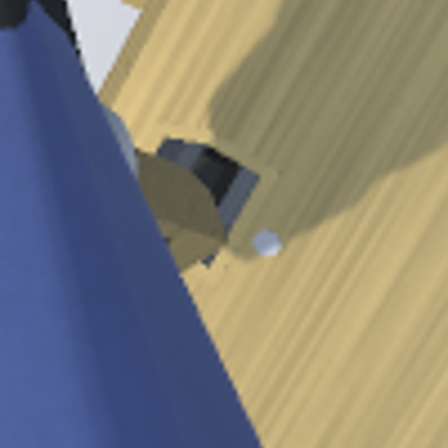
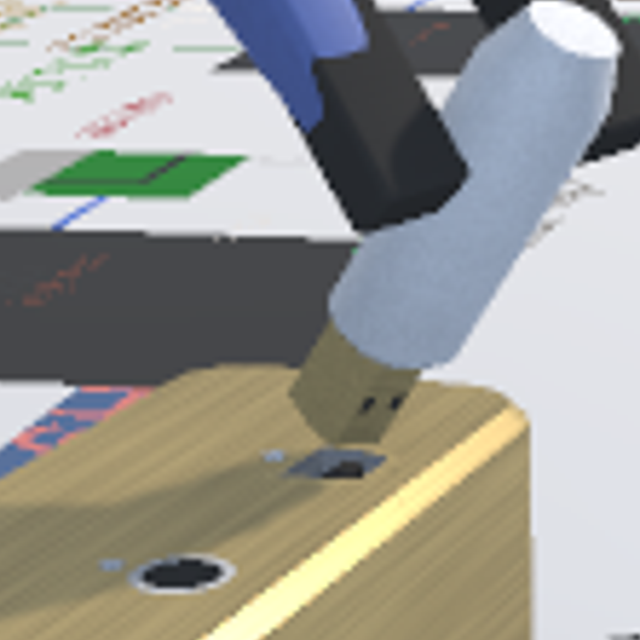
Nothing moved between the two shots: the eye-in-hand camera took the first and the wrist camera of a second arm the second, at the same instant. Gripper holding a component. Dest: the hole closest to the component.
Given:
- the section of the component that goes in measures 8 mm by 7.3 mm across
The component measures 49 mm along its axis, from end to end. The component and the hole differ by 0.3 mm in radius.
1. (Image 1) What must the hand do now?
Swing the component's rear end 26° to the right and 20° toward the bottom of the picture, pivoting on its tip. Roll it 28° anticlockwise, as seen from its rear end. Shift the component 1.8 mm toward the top of the picture. Then guide it straight in.
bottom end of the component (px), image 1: (177, 226)
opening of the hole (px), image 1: (190, 194)
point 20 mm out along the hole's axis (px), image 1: (117, 248)
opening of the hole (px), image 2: (338, 464)
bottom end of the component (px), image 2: (337, 419)
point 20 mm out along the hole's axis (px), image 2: (331, 262)
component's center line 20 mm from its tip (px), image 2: (429, 266)
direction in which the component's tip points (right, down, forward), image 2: [-0.51, 0.75, 0.42]
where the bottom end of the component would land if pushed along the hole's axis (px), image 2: (338, 458)
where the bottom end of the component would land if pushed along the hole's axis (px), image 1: (189, 217)
